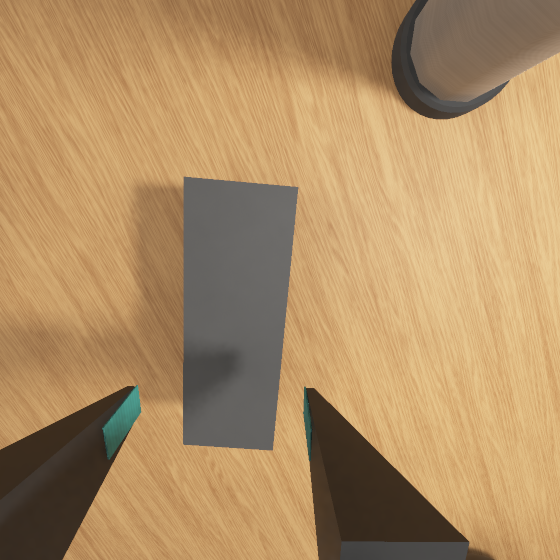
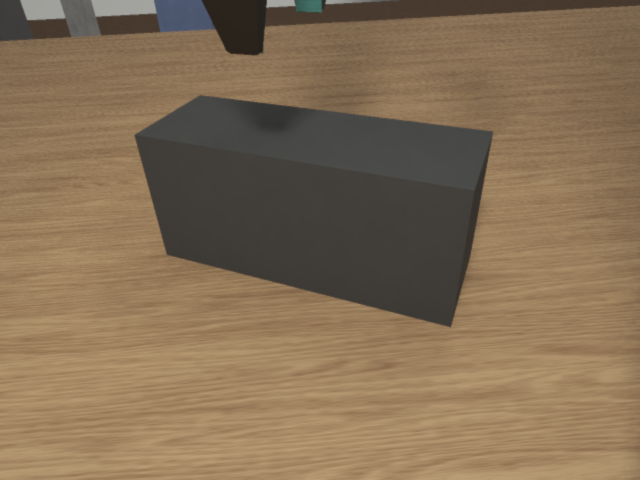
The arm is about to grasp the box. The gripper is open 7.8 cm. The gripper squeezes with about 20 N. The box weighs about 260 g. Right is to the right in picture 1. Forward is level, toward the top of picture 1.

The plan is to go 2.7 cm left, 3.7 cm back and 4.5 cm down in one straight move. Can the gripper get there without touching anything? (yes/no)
yes
